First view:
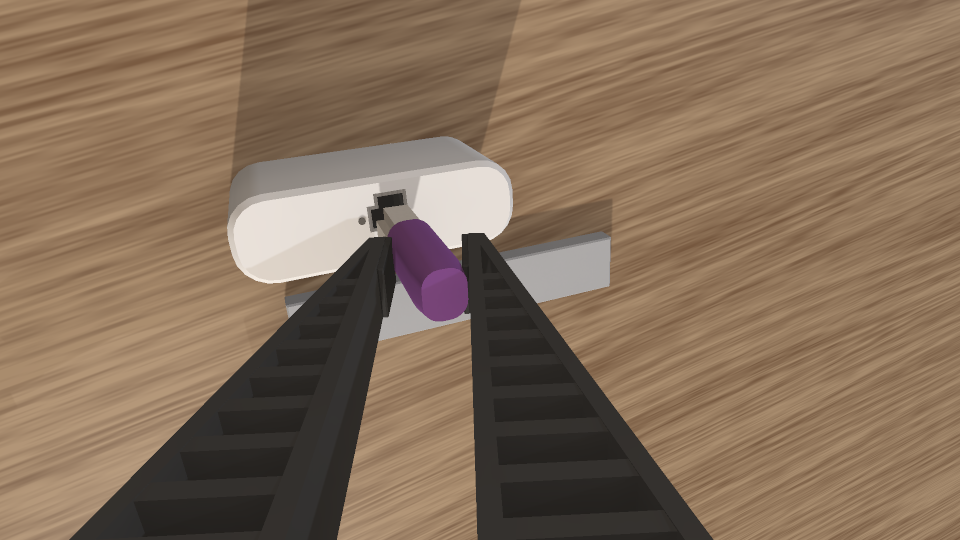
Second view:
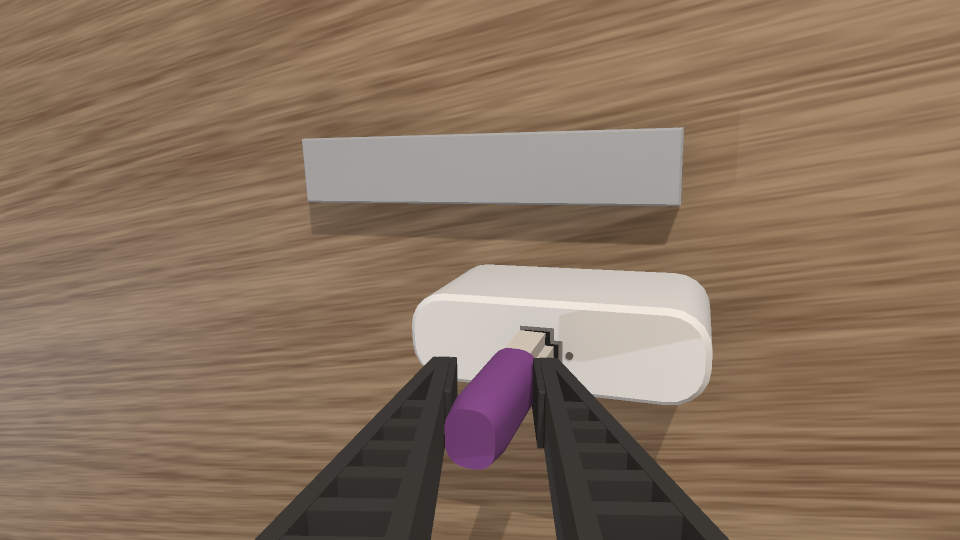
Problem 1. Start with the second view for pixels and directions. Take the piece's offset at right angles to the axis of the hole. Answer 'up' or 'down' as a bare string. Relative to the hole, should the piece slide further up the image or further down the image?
down
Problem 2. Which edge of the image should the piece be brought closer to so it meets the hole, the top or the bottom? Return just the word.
bottom
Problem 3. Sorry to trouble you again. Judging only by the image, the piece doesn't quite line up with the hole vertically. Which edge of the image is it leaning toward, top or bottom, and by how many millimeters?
Top, 1.6 mm
